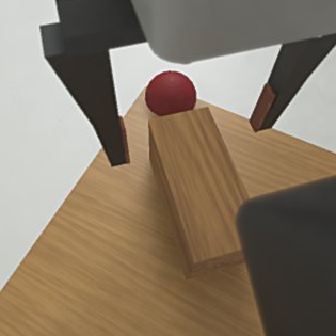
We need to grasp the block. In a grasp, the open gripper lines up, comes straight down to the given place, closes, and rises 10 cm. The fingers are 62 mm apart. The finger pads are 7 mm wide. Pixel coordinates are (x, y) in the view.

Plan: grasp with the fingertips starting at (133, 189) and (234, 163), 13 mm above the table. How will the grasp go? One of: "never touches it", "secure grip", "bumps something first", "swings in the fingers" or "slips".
secure grip
